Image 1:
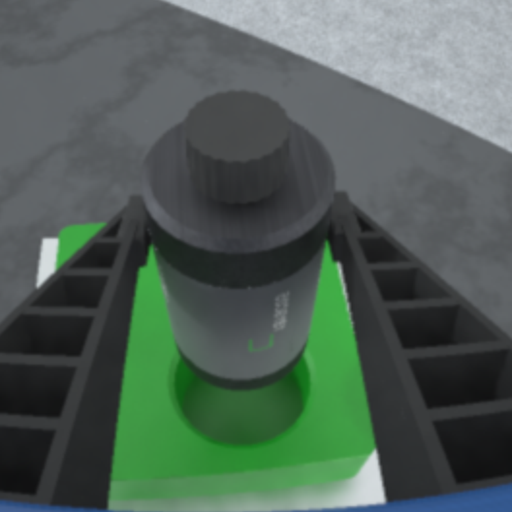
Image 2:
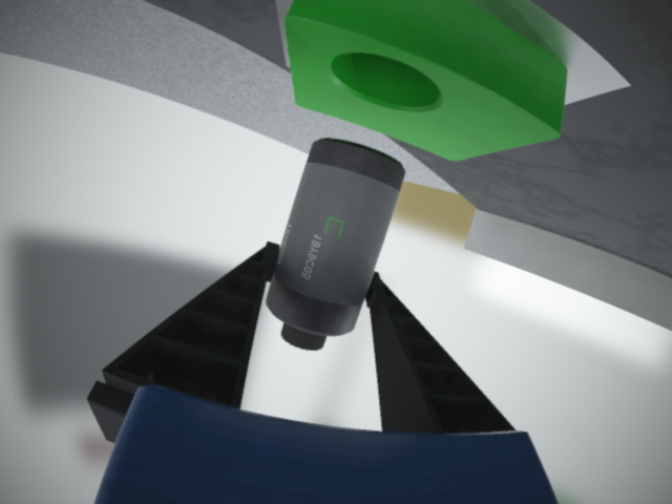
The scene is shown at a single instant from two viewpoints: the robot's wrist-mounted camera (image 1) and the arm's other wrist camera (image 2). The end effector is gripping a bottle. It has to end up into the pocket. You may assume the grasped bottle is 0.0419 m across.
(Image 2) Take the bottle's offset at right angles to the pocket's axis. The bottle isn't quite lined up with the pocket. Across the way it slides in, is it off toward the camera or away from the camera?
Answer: away

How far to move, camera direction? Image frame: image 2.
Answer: 2.0 mm toward the camera.
